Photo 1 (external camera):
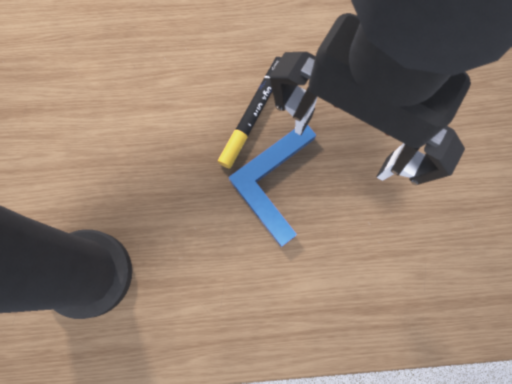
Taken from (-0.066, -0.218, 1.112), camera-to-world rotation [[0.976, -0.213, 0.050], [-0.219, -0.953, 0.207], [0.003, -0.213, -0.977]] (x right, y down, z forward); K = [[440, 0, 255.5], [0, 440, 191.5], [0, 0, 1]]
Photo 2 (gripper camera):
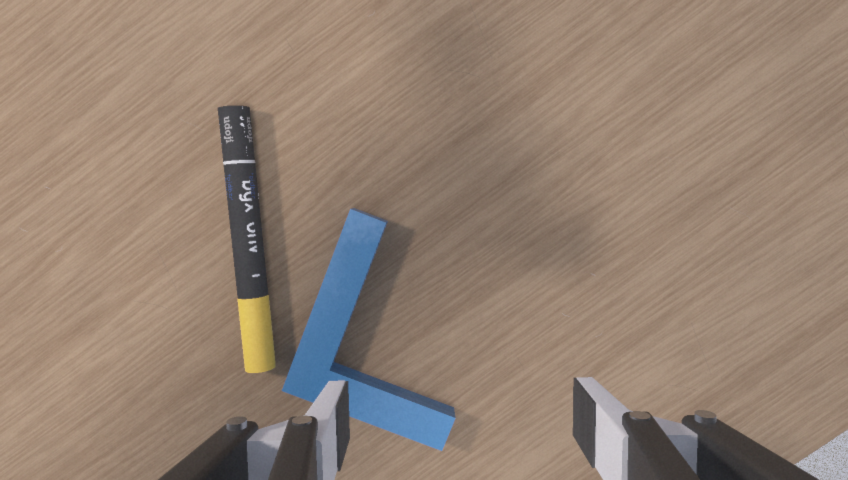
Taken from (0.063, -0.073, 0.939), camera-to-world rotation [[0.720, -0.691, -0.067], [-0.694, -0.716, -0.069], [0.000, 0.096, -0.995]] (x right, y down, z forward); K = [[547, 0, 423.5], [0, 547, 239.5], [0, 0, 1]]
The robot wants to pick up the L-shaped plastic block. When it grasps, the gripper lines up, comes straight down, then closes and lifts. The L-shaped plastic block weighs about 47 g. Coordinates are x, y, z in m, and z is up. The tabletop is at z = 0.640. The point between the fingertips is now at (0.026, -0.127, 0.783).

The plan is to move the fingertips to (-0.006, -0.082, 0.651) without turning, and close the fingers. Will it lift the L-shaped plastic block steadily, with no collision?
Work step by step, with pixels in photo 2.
Open fingertips: (281, 290) and (405, 288)
Their height above the table: 0.011 m
Way in: clear.
The fingers overlap it by 0.004 m from their tips.
Width at the pads: 0.028 m
Once gripped, the pads press on it head-on.
Weight: about 47 g
Center of mass: (356, 346), 0.033 m horizontally from the middle of where it's gripped
The pads can hold that.
Answer: Yes

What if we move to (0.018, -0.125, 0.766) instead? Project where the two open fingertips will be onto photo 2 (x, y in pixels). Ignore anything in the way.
(333, 399) and (535, 396)

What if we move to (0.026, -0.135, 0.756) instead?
(376, 391) and (567, 389)

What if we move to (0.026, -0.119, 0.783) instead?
(328, 388) and (552, 385)

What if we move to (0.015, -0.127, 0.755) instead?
(337, 398) and (527, 396)
